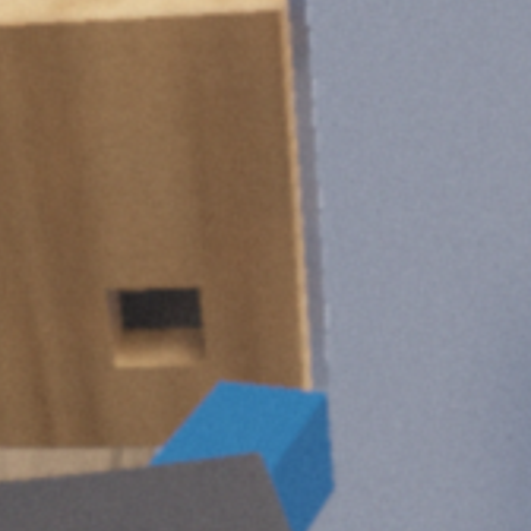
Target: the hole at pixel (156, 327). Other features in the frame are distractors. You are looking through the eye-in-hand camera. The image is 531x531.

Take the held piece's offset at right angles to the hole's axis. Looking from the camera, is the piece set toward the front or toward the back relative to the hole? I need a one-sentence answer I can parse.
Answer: It is set toward the front.
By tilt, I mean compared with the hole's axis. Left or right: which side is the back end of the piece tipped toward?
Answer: Left
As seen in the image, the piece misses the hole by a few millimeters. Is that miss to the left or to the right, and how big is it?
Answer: To the right, 10.5 mm
